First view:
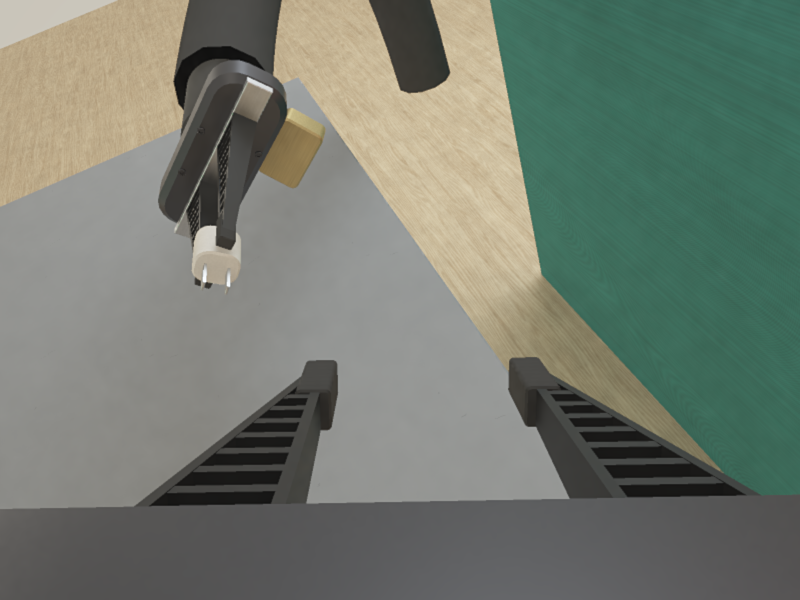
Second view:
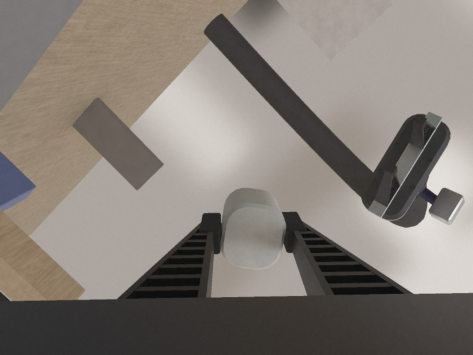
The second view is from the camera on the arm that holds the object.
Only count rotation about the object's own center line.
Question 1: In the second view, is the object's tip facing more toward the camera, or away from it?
Away
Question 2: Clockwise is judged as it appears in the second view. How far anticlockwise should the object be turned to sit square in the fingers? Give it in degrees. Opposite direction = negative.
9
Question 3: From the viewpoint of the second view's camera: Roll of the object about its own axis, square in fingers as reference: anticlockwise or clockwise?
Clockwise
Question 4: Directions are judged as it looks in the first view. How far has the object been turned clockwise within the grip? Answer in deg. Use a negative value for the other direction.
-9
